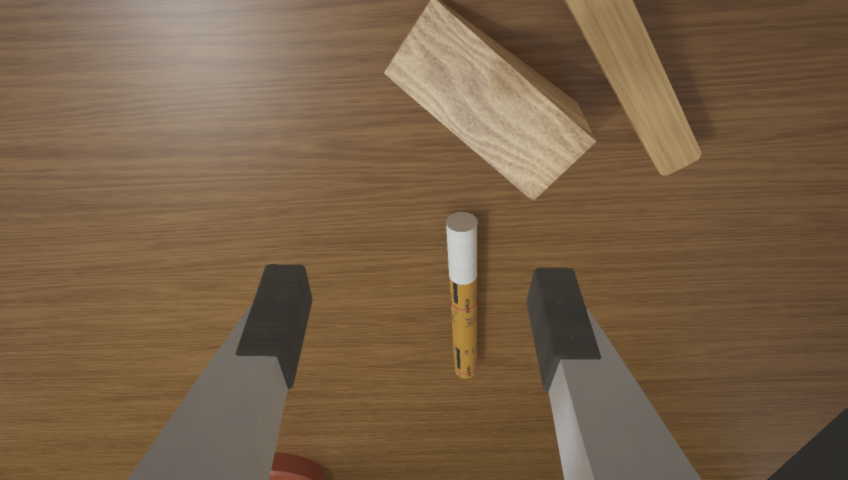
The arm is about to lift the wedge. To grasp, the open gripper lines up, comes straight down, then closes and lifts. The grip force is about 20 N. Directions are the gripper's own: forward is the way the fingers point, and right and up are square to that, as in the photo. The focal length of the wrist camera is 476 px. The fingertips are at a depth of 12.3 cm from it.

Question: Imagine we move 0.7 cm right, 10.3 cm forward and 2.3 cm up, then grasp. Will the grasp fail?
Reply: Yes

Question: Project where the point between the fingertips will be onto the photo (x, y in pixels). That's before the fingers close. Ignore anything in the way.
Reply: (440, 44)

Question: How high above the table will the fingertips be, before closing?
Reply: 1.2 cm

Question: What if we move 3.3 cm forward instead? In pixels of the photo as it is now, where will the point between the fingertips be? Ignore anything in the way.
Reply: (420, 204)

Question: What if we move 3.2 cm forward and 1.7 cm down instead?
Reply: (420, 245)
